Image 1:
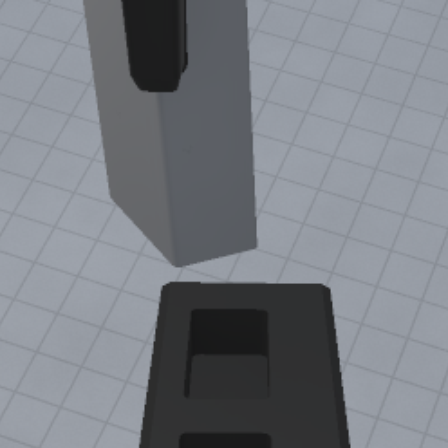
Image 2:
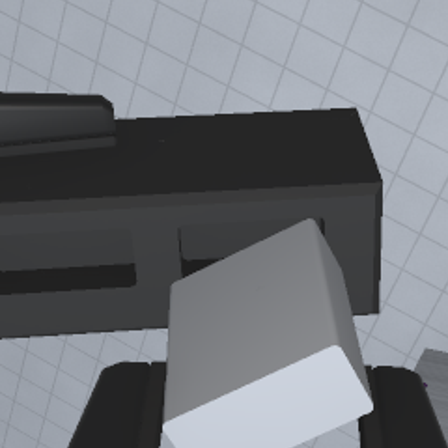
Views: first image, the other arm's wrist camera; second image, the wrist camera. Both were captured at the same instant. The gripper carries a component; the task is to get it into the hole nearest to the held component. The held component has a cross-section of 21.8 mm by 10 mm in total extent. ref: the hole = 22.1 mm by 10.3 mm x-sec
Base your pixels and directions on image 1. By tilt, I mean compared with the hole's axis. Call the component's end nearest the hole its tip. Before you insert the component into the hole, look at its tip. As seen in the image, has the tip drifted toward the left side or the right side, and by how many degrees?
The right side, 3 degrees

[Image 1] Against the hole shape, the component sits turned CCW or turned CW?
CCW

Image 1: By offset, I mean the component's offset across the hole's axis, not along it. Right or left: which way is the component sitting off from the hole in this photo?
left

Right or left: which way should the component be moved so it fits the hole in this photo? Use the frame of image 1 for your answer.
right

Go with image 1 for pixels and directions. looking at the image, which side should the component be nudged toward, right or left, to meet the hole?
right

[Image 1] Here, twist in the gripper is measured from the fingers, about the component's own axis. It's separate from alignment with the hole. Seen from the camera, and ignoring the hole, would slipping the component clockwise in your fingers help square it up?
Yes
